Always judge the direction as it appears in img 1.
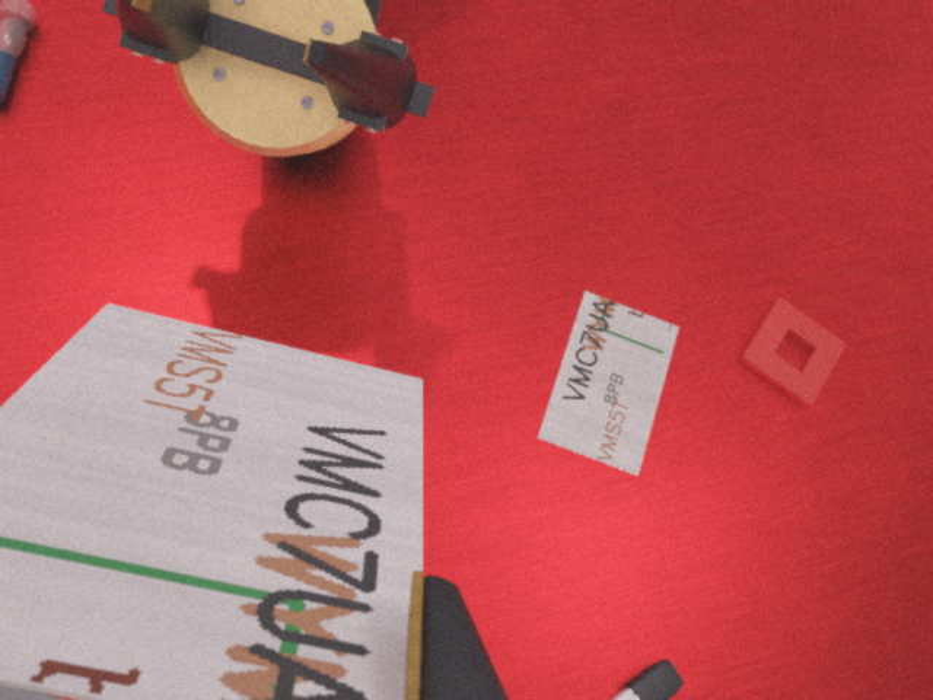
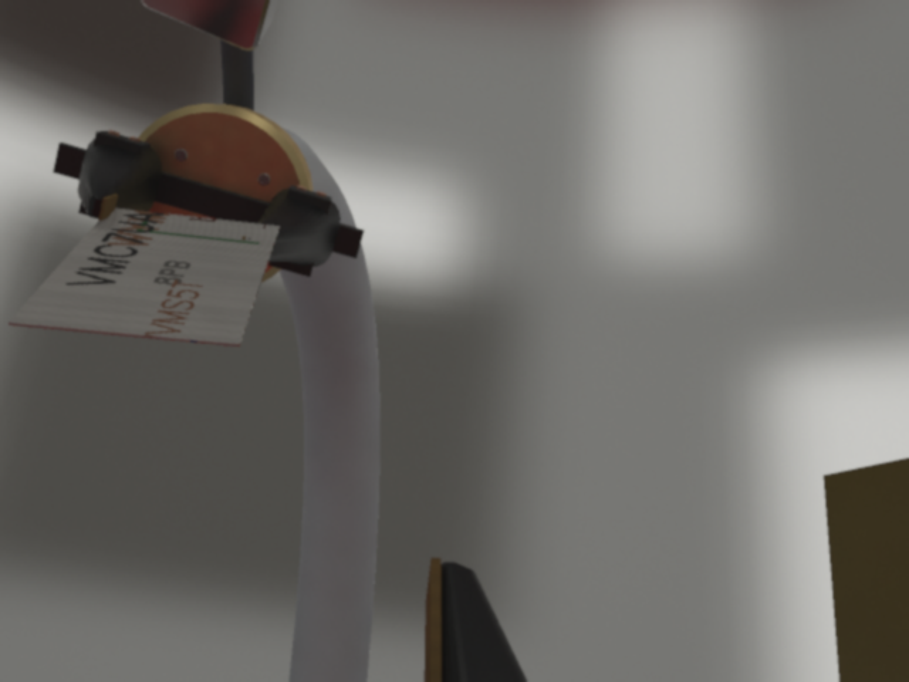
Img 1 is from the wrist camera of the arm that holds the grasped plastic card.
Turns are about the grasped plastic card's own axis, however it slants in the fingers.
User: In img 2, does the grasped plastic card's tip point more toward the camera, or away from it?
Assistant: toward

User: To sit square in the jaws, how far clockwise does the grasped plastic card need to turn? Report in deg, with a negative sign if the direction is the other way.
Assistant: -10
